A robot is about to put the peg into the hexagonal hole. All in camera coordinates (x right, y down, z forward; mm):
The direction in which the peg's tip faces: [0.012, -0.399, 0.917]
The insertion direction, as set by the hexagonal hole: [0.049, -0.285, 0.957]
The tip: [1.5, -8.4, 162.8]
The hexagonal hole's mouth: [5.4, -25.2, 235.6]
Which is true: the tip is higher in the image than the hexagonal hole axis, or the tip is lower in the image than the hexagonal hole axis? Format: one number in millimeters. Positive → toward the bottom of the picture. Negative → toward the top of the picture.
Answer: -4.6
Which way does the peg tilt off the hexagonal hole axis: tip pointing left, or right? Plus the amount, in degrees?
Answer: Left, 2°
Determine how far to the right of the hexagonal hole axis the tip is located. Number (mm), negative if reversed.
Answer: -0.2
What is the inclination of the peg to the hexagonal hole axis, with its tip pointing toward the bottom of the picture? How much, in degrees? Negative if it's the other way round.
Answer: -7
